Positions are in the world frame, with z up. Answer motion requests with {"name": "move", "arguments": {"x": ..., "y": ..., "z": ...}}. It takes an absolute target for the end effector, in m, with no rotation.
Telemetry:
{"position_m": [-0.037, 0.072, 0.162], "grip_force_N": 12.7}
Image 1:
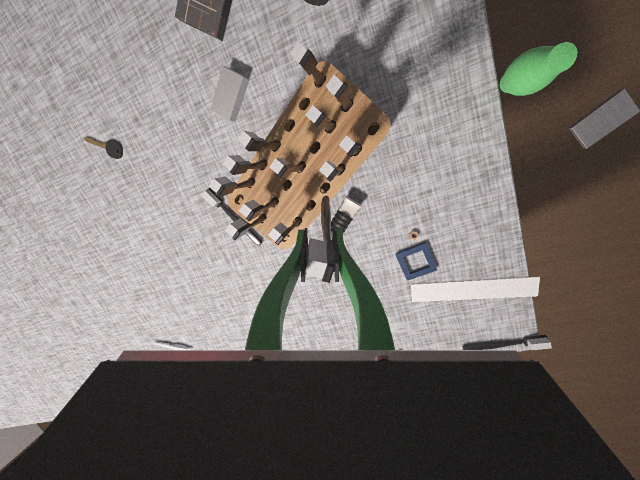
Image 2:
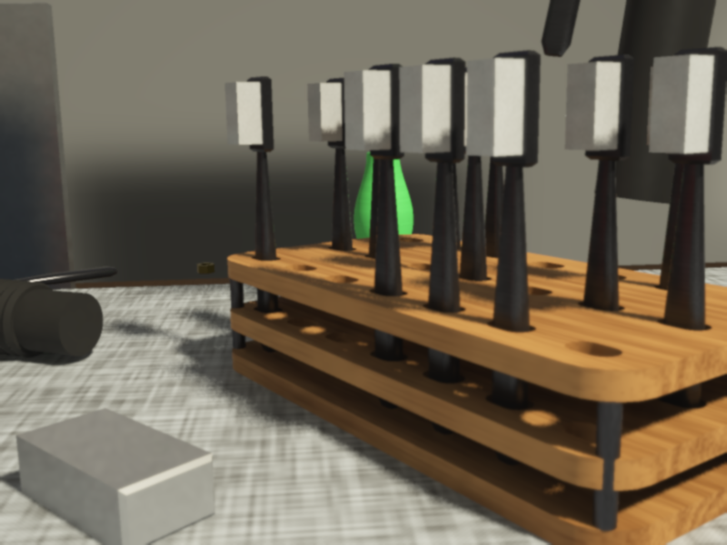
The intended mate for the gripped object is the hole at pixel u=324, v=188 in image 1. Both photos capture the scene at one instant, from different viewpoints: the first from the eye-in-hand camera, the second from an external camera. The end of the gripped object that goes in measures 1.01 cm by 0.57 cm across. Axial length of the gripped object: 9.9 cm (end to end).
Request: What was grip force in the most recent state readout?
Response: 12.7 N
